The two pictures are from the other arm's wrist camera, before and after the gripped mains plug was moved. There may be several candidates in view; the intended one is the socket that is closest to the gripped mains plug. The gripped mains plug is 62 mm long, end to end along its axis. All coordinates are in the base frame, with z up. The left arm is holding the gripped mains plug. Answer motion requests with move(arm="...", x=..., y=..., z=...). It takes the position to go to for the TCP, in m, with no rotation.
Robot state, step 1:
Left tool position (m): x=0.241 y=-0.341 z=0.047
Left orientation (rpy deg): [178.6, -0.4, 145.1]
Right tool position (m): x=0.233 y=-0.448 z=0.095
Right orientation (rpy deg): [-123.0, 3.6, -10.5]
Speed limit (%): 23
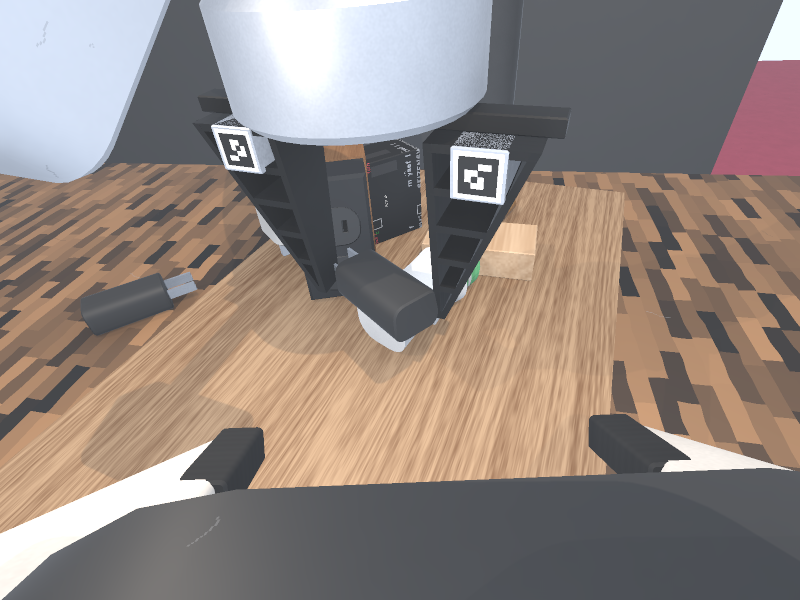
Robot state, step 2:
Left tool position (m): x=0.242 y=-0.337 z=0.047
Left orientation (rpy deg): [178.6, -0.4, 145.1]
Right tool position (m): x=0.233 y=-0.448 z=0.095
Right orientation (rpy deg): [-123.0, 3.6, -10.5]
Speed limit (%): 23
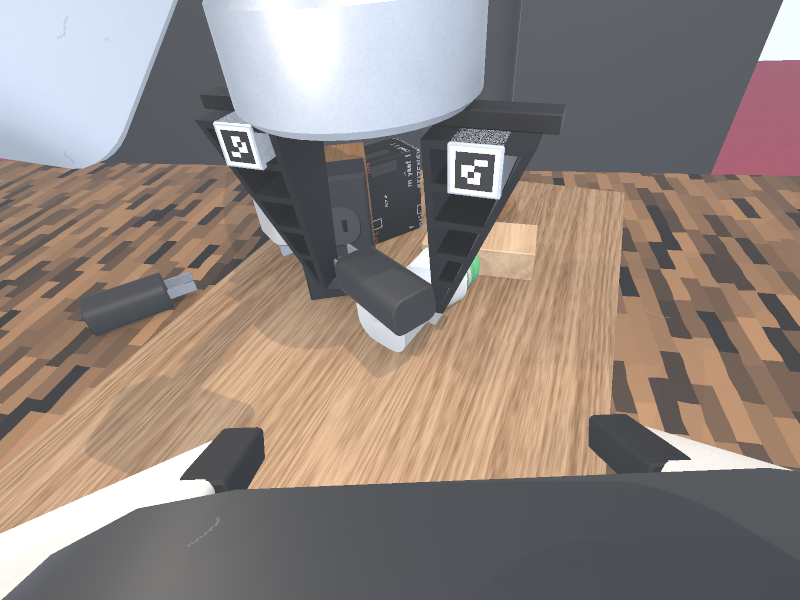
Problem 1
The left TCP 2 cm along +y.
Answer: move(arm="left", x=0.242, y=-0.317, z=0.047)

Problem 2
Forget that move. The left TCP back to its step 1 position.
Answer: move(arm="left", x=0.241, y=-0.341, z=0.047)

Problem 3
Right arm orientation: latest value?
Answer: [-123.0, 3.6, -10.5]
